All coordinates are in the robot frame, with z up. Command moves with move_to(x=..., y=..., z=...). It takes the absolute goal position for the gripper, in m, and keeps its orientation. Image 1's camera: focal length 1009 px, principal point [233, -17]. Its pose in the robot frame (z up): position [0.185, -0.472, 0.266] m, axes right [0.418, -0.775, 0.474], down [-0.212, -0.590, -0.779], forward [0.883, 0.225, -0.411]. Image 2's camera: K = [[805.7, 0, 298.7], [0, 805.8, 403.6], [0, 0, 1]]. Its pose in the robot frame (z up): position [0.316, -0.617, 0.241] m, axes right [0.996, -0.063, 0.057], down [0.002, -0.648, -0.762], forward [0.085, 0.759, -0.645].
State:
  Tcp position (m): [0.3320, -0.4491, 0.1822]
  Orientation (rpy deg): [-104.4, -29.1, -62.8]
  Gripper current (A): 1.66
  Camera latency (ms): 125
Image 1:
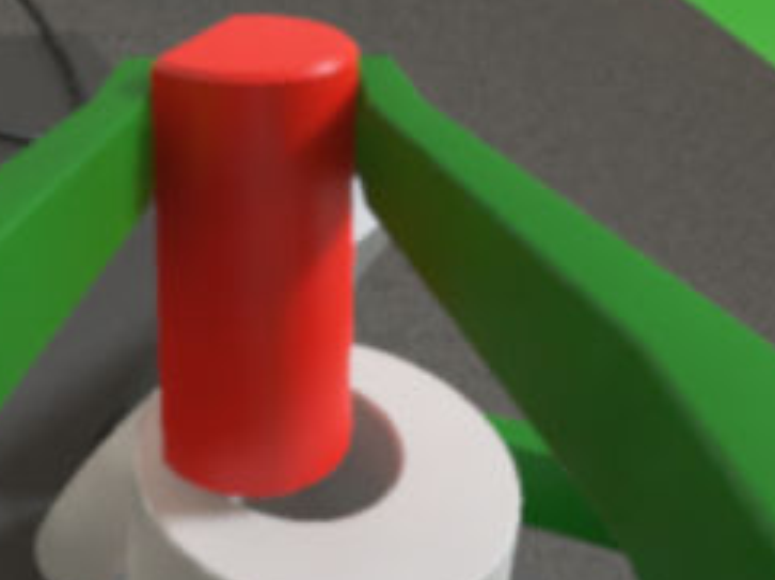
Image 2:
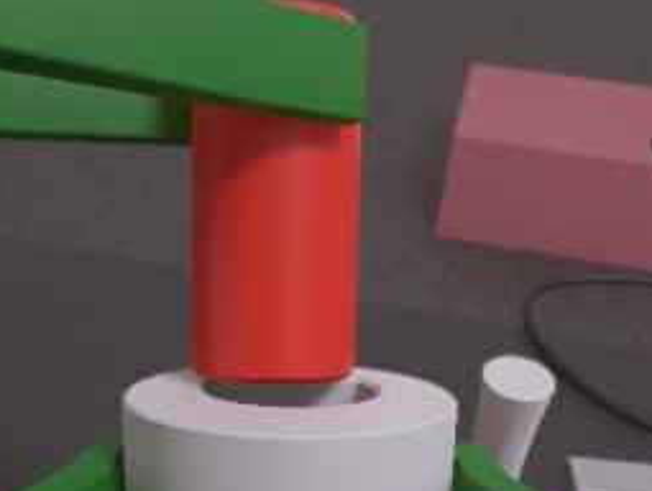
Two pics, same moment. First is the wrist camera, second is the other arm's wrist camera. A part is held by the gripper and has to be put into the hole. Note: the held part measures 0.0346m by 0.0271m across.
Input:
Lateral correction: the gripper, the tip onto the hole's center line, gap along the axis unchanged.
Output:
move_to(x=0.3354, y=-0.4557, z=0.1856)
